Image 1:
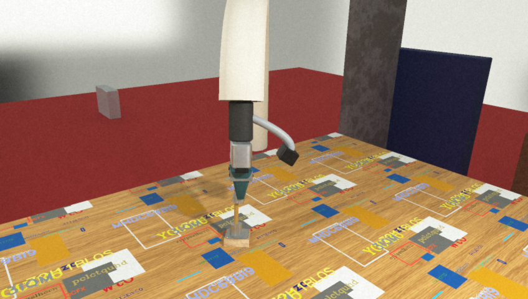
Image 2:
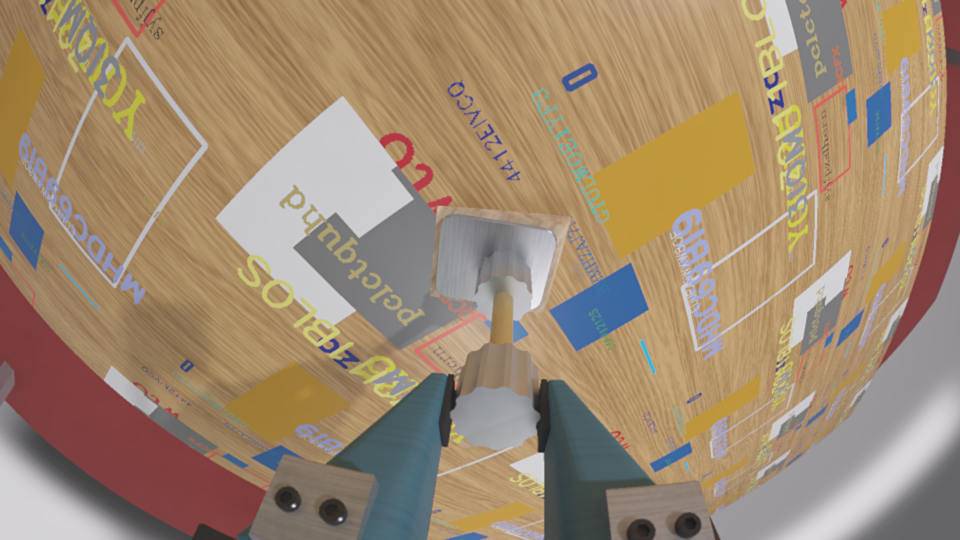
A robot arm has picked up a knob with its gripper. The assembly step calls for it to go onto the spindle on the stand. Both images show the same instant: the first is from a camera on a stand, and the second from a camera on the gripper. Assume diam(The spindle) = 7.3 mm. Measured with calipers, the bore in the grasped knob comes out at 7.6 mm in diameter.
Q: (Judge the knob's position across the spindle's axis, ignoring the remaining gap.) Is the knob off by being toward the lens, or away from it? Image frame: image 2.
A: Toward the lens, 3 mm.
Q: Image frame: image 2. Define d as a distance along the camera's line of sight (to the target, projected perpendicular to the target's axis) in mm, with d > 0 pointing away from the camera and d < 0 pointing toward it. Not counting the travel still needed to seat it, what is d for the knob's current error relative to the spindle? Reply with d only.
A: -3
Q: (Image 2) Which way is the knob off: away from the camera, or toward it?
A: toward
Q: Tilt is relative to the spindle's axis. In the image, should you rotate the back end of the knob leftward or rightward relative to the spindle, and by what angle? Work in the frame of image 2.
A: Rightward, 2°
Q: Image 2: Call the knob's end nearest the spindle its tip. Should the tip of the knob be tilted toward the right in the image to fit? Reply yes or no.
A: no
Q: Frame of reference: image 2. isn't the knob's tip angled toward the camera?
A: no
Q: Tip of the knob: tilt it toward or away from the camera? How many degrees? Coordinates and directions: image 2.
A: Toward, 10°
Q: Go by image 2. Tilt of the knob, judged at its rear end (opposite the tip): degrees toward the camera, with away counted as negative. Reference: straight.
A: 10°
